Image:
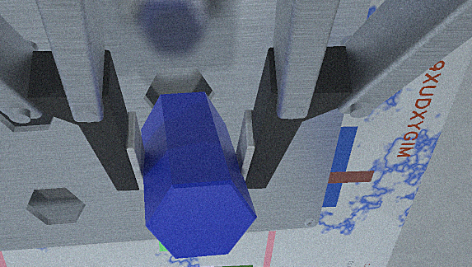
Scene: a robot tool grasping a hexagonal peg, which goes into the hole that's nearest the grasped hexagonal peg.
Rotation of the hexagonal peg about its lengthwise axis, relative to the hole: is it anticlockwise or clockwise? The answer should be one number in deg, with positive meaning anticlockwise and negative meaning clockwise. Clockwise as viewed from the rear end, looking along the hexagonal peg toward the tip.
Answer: -2
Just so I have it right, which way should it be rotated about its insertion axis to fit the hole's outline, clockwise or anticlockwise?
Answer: Anticlockwise
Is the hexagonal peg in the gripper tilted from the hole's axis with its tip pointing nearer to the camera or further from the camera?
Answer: Further
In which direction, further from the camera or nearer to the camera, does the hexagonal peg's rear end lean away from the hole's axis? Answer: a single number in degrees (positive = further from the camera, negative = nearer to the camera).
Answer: -8
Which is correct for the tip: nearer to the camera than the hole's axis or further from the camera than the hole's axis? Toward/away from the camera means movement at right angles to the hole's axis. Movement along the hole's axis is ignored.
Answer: Nearer
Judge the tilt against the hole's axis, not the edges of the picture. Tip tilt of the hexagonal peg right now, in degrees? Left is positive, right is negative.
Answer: +2°
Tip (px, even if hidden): (183, 125)
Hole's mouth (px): (179, 95)
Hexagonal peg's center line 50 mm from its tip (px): (199, 209)
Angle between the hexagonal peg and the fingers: 56 degrees
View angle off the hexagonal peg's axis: 30 degrees
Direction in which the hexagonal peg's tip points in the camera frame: [-0.11, -0.58, 0.81]
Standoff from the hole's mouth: 36.7 mm
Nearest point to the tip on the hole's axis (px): (184, 148)
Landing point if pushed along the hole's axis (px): (178, 74)
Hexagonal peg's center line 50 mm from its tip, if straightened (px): (193, 226)
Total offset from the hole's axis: 11.1 mm
